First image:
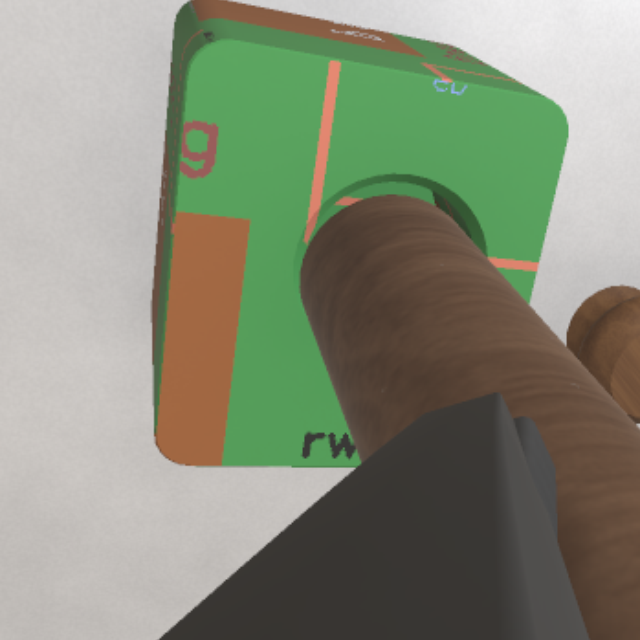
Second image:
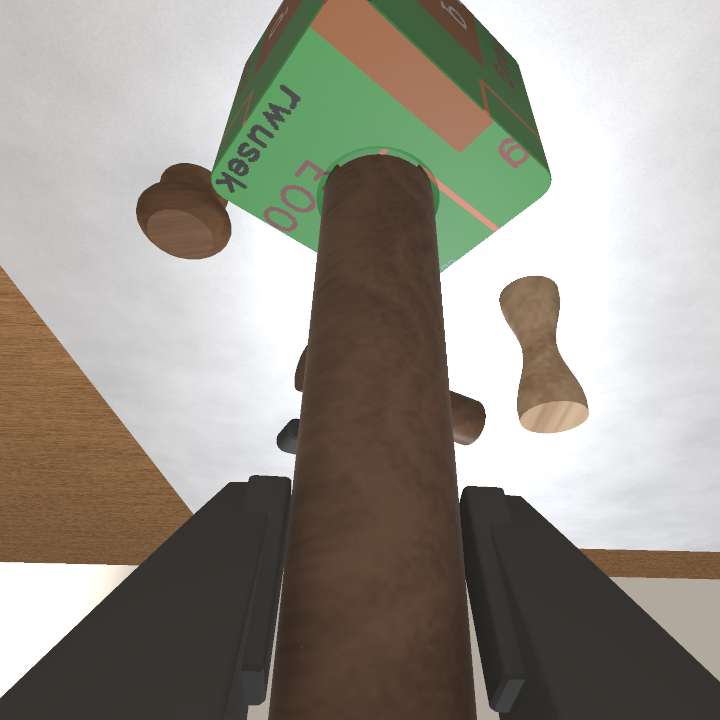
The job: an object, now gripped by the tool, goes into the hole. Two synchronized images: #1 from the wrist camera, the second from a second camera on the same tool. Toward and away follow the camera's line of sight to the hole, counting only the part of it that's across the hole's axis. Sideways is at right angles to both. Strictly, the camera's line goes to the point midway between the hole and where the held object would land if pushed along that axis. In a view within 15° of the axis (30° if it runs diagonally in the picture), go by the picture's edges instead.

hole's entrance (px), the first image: (393, 270)
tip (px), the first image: (389, 279)
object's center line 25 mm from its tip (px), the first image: (429, 345)
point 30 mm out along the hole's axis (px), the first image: (443, 348)
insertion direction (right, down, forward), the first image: [-0.35, -0.42, 0.84]
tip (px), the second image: (378, 203)
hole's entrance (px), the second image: (377, 202)
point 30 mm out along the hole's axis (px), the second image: (376, 288)
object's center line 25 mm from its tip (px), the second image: (377, 276)
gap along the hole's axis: 2.5 mm
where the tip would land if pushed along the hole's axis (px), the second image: (378, 197)
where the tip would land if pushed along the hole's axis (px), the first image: (385, 274)
